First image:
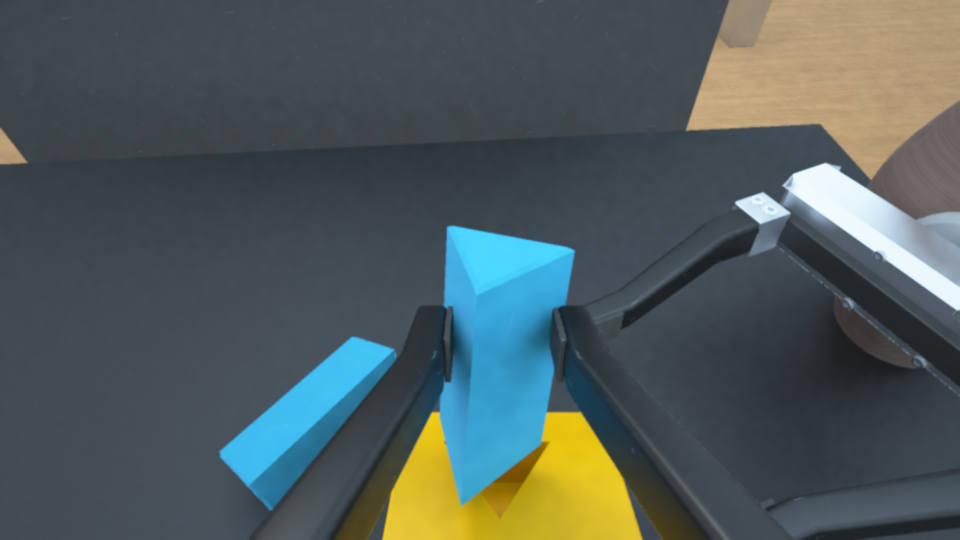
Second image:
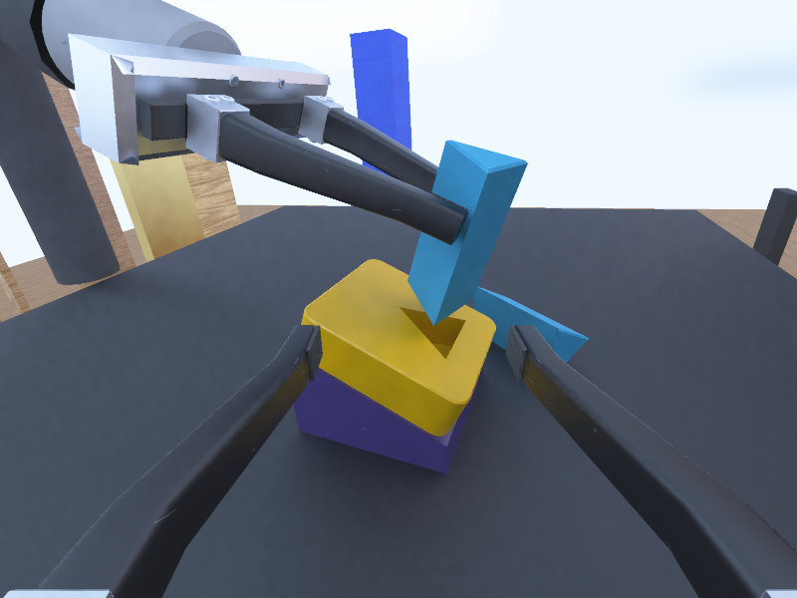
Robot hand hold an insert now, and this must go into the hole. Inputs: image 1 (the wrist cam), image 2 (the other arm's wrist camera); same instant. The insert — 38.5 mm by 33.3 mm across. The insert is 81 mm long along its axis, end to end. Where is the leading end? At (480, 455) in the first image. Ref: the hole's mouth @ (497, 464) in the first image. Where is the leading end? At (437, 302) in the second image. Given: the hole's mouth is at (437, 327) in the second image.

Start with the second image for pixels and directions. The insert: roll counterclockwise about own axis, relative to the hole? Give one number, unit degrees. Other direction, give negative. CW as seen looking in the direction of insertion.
-16
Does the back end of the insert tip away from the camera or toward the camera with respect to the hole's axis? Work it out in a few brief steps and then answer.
Leading end at (437, 302)
50 mm back along its center line: (465, 220)
If it were straight, that would be at (476, 222)
The difference has a component of 2.1 px toward the camera
At about 0.7 px/mm, that's 2.1 / 0.7 = 3.0 mm
Its back end leans asin(3.0 / 50) = 3° that way, so its leading end points away from the camera
Answer: toward
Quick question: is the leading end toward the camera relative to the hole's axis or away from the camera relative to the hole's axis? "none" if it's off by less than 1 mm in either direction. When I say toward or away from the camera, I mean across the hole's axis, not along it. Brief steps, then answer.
The second image: leading end at (437, 302), hole at (437, 327)
The first image: leading end at (480, 455), hole at (497, 464)
Let g be the gap along the axis, d the offset away from the second image's camera, and s the offset to the right in the second image
s ≈ -5.8 mm
In the second image it looks 12.2 mm out along the axis: 0.82 g + 0.57 d + 0.01 s = 12.2
In the first image it looks -6.1 mm across the axis (right is positive): -0.99 d - 0.11 s = -6.1
Solving: g = 10.2 mm, d = 6.8 mm
Answer: away
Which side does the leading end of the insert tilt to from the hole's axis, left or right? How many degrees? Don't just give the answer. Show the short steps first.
Leading end at (437, 302)
50 mm back along its center line: (465, 220)
If it were straight, that would be at (476, 222)
The difference has a component of 9.9 px left
At about 2.11 px/mm, that's 9.9 / 2.11 = 4.7 mm
Its back end leans asin(4.7 / 50) = 5° that way, so its leading end points right
Answer: right, 5°
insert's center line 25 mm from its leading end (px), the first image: (485, 402)
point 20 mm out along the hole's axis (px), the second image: (451, 299)
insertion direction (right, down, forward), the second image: [-0.31, 0.78, 0.55]
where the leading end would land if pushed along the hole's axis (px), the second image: (430, 316)
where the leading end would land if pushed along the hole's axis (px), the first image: (480, 477)
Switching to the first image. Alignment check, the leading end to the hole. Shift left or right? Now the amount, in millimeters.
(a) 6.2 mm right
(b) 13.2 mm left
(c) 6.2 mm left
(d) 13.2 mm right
a
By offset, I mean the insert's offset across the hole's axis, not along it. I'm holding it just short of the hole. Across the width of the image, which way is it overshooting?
To the left.
